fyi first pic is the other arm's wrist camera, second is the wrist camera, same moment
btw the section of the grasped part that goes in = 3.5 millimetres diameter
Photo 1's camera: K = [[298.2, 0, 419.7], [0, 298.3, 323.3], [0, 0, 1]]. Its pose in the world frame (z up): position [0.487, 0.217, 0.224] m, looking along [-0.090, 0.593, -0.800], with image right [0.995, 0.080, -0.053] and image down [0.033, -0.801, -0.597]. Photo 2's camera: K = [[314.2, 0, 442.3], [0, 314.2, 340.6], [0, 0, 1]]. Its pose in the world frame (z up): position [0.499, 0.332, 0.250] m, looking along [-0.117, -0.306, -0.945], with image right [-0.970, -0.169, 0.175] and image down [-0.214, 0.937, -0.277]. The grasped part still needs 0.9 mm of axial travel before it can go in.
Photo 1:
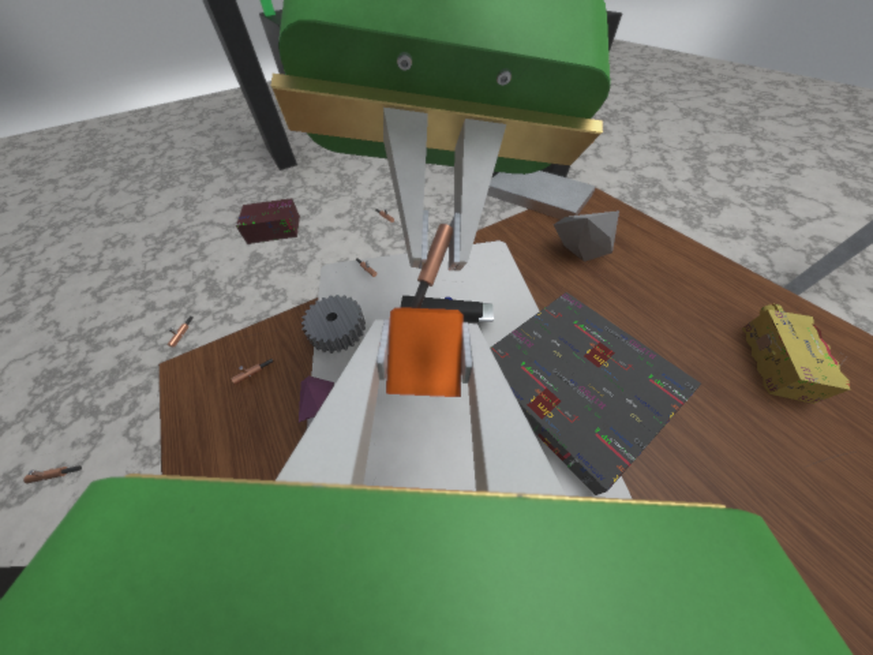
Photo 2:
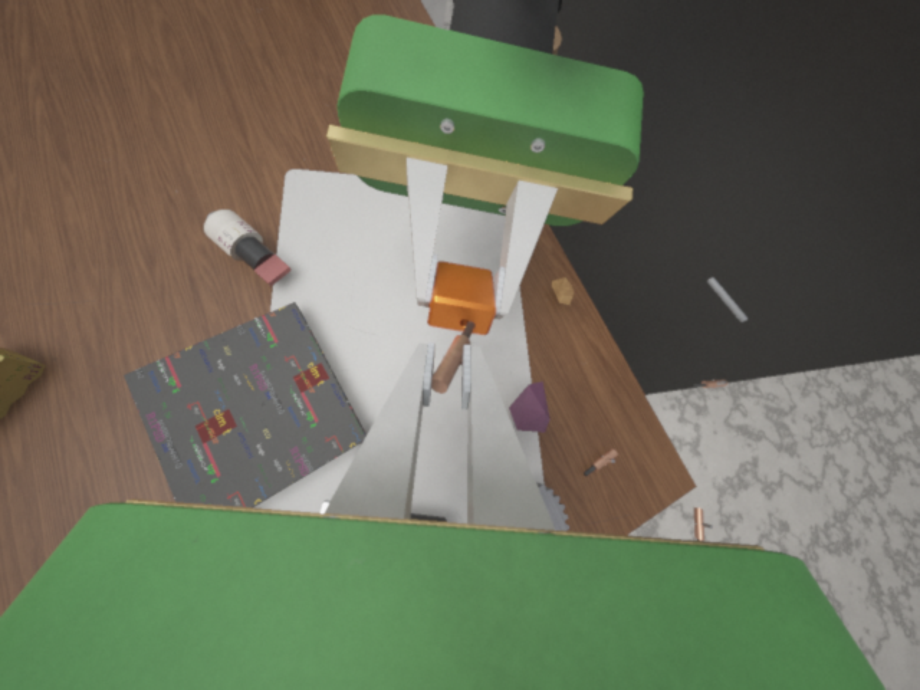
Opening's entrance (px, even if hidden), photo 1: (422, 311)
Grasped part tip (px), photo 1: (414, 308)
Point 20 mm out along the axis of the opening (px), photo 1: (424, 259)
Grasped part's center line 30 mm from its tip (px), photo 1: (443, 236)
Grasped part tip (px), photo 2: (471, 324)
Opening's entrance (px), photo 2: (464, 323)
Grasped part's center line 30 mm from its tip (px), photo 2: (442, 378)
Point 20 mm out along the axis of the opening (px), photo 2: (464, 359)
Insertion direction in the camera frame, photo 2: [0.06, -0.67, 0.74]
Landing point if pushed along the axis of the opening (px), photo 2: (471, 323)
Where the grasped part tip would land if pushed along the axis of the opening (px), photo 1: (414, 311)
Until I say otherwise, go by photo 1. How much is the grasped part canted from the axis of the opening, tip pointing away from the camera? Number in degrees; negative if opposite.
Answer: -2
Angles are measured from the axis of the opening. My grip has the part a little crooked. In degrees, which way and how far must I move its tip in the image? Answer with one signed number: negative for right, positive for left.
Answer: -19°
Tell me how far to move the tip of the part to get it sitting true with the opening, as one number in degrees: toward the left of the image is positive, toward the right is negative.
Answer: -19°
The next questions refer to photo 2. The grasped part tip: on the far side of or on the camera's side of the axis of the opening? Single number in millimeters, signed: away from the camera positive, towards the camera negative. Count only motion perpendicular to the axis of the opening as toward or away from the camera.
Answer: 0
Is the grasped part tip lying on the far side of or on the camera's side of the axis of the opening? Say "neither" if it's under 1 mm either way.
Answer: neither
